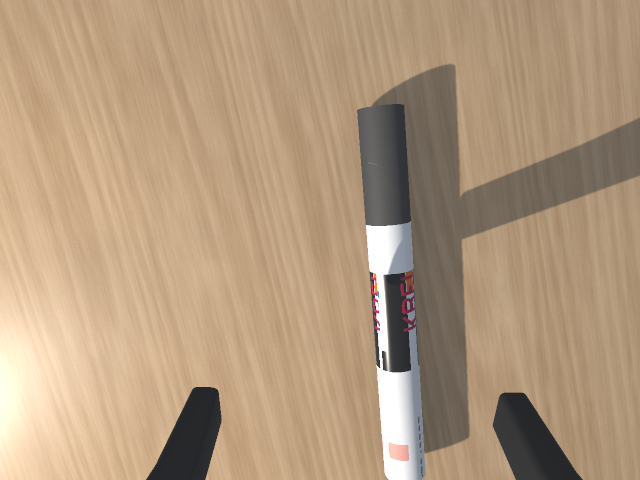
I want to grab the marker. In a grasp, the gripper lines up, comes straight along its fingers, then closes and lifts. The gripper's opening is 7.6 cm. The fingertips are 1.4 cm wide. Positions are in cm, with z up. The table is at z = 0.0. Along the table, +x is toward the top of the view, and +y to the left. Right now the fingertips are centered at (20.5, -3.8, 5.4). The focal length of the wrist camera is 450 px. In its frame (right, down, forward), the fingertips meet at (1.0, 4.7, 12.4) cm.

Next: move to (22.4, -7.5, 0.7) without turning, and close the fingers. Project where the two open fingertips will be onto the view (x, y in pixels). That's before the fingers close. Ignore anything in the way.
(345, 290) and (549, 293)

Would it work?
Yes
